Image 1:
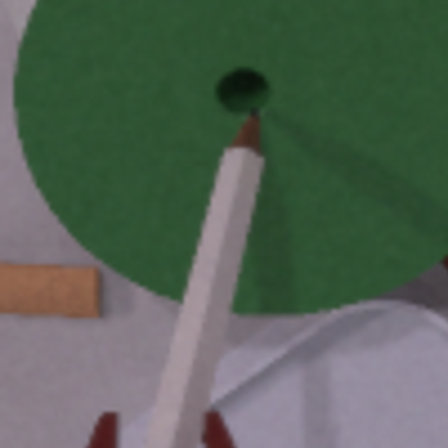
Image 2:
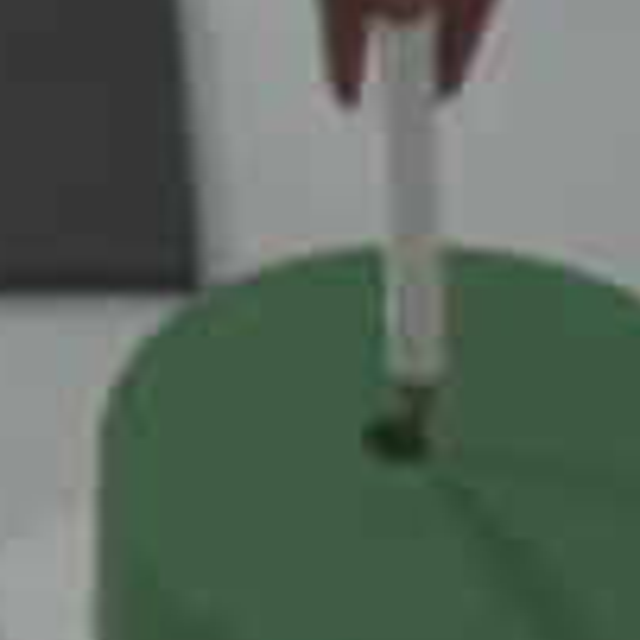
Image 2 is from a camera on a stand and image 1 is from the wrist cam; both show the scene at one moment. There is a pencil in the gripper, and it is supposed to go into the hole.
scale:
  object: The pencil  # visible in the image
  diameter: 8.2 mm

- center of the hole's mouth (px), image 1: (243, 94)
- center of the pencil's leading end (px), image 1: (256, 108)
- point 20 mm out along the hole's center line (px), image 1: (243, 148)
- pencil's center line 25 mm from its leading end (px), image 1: (234, 193)
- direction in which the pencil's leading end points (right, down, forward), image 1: [0.23, -0.64, 0.73]
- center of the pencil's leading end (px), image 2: (420, 438)
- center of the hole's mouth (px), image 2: (398, 436)
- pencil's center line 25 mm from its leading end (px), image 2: (415, 324)
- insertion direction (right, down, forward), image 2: [-0.03, 0.81, 0.58]
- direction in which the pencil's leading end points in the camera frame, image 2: [0.07, 0.70, 0.71]
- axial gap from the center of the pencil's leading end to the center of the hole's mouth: 1.2 mm
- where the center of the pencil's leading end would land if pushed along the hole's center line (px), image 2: (419, 444)
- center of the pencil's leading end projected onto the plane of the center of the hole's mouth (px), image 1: (255, 105)
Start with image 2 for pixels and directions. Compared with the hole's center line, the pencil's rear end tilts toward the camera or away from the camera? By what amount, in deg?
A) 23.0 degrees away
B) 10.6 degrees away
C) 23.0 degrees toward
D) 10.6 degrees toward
D
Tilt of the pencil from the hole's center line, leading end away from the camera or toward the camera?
away
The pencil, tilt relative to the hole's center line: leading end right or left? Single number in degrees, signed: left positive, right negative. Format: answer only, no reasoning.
-4.4
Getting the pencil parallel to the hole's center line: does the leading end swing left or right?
left
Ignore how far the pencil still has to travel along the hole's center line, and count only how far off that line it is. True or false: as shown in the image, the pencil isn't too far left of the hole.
True
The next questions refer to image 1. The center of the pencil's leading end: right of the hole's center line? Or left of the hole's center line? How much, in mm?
2.3 mm right
